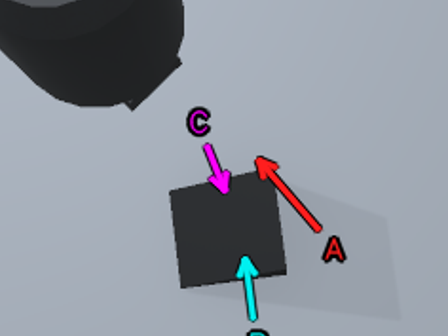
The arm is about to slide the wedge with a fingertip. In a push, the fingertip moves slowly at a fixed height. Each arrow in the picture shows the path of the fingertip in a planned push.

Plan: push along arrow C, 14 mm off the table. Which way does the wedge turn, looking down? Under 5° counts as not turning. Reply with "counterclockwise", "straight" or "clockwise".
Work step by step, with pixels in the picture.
The push goes from (207, 146) to (224, 190).
In the picture, it goes mostly down.
The center of mass is at (241, 228).
The push's line passes through the center of mass.
Pushing down, through the center of mass, slides it with almost no turn.
Answer: straight
